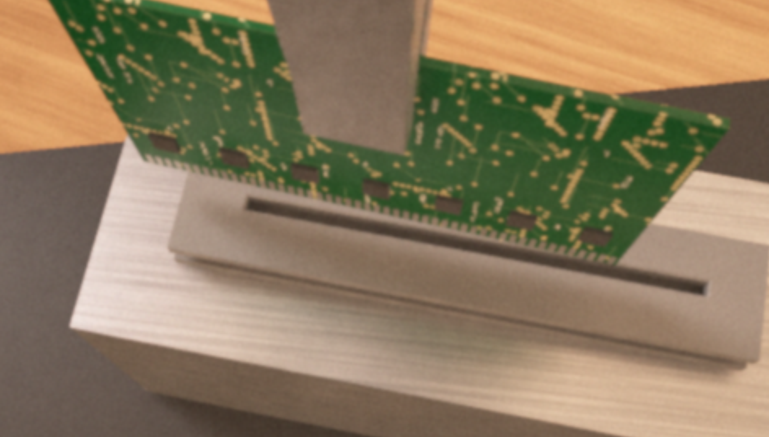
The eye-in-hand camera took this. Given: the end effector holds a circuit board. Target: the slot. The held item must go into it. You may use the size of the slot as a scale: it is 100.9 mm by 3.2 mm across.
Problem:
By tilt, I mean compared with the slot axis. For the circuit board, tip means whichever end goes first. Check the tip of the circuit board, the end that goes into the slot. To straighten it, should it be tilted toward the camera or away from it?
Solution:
Toward the camera
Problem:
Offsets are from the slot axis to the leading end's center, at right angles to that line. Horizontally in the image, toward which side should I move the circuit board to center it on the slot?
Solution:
The right.
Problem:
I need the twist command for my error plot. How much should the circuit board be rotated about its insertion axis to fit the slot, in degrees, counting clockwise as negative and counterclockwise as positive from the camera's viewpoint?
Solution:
2°
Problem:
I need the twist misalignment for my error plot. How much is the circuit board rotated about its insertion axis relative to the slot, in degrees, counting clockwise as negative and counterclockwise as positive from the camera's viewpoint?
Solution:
-2°
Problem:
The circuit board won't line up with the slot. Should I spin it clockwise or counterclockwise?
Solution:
Spin it 2° counterclockwise.
